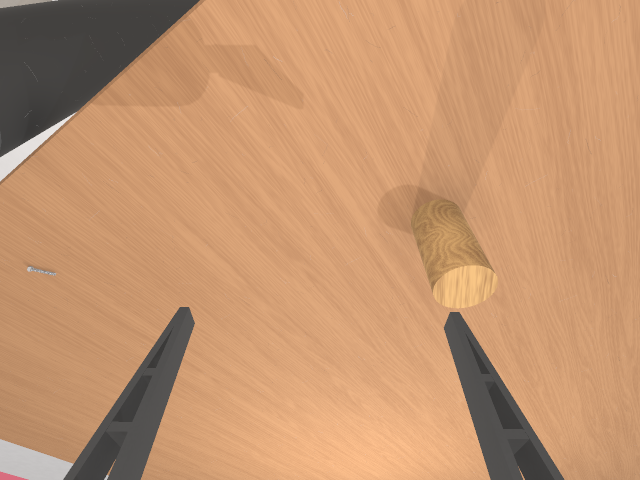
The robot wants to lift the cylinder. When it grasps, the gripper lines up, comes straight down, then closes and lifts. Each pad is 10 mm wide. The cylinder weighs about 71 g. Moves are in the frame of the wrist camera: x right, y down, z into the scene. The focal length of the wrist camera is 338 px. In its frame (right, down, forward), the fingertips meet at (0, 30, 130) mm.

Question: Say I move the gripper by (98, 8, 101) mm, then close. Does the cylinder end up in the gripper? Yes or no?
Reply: No
